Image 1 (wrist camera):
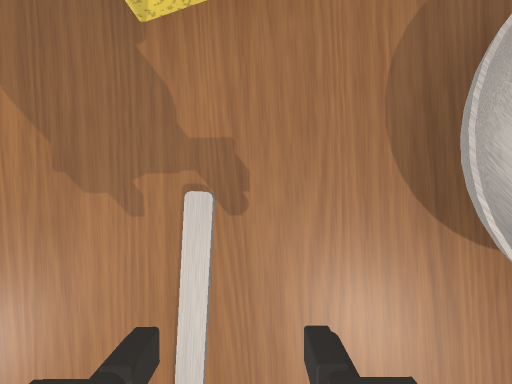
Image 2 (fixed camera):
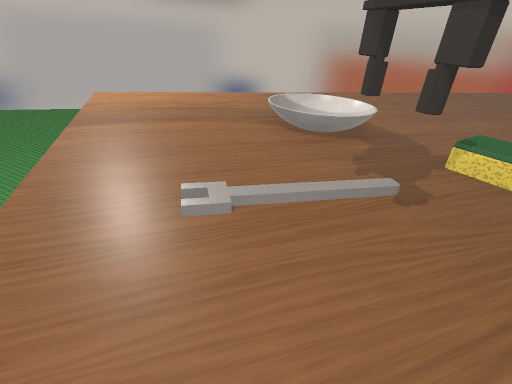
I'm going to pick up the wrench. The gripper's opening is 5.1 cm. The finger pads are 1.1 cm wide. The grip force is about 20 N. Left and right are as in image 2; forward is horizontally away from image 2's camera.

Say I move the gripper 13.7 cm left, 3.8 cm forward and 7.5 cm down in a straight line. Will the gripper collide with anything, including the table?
No.
